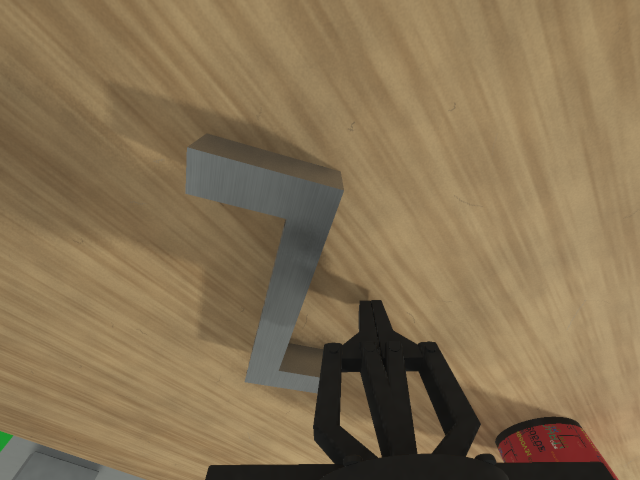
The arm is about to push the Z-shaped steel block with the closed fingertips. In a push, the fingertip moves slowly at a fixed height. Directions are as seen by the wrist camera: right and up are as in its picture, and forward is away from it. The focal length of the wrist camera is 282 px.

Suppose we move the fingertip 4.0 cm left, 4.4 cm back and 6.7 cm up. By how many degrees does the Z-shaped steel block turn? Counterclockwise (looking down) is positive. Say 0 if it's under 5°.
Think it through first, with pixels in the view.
The push goes from (369, 307) to (281, 152).
In the view, it goes mostly up.
The center of mass is at (283, 295). Projected to the push's height, it's at (285, 288).
The push's line passes right of the center of mass.
Pushing up, right of the center of mass, turns it counterclockwise.
Answer: 18
